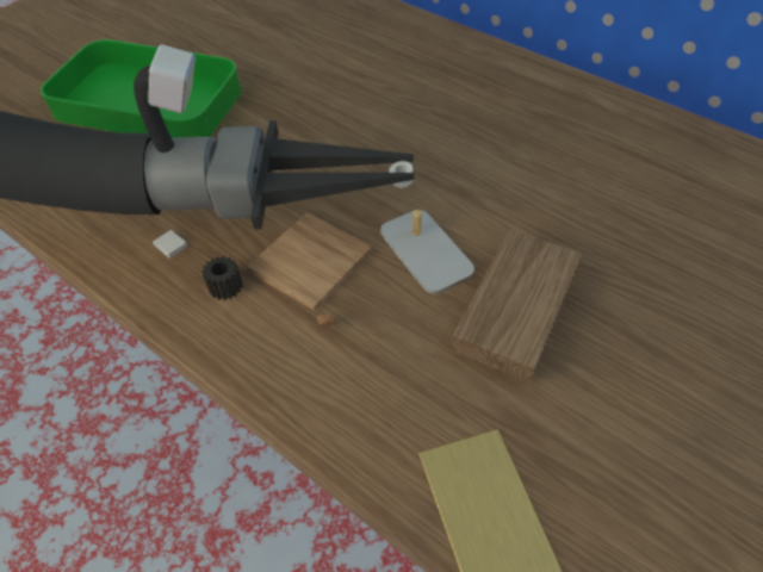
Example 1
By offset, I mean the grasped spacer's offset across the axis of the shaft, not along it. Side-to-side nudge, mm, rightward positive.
13 mm
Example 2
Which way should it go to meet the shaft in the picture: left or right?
Right
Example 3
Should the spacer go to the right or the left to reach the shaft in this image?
The right
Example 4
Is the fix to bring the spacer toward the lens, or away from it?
Away from the lens, 5 mm.
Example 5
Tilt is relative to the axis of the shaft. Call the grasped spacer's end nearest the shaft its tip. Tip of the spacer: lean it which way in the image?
Left
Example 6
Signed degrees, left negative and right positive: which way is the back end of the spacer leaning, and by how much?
-10°
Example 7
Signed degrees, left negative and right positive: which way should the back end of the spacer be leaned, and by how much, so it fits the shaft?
+10°
